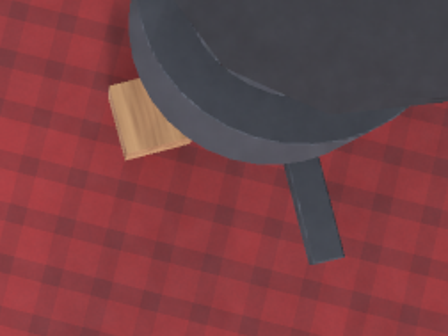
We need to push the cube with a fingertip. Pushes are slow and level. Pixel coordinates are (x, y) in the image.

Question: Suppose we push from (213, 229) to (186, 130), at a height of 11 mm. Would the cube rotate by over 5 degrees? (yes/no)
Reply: yes
